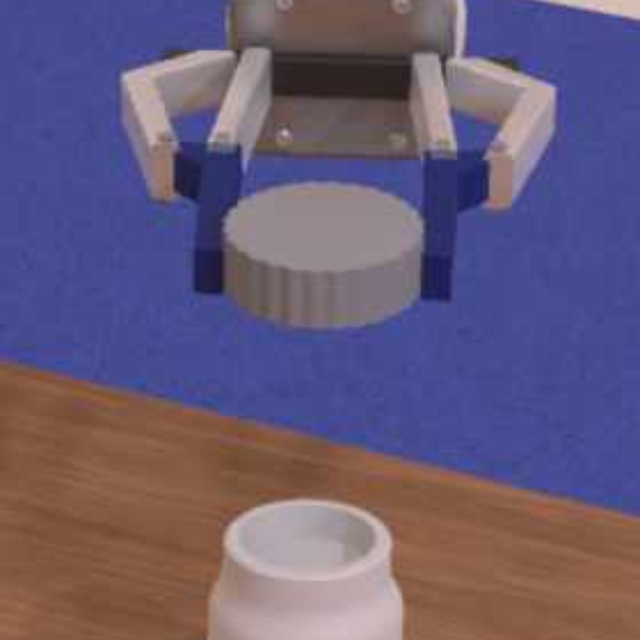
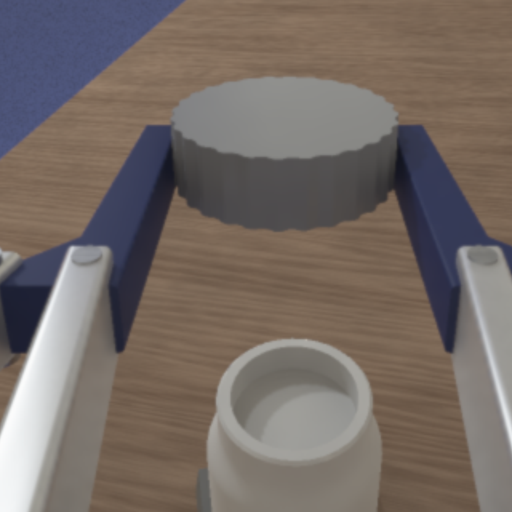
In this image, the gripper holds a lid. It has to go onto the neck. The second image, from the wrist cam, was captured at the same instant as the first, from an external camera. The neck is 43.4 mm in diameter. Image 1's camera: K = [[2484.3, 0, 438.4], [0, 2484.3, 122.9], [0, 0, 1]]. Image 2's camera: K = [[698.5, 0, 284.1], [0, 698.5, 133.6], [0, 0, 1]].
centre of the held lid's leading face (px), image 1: [323, 281]
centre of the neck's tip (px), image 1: [307, 536]
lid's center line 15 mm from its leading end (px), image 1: [323, 227]
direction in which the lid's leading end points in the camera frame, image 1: [-0.03, 0.91, 0.41]
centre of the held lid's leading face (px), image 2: [284, 175]
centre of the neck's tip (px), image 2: [294, 394]
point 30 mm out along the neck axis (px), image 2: [294, 312]
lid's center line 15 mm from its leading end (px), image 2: [284, 114]
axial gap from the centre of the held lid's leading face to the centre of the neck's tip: 71.2 mm
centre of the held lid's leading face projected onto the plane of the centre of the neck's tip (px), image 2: [286, 393]
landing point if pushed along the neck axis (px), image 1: [316, 537]
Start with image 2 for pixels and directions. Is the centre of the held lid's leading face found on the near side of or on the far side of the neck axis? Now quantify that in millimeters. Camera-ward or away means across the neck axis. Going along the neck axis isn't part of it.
far side, 0.1 mm
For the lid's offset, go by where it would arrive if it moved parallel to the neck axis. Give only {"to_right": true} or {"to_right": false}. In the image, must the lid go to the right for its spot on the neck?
{"to_right": true}
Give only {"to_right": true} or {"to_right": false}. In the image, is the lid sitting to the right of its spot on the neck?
{"to_right": false}
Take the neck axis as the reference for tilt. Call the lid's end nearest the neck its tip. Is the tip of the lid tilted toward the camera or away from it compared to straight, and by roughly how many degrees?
Toward the camera, 6°
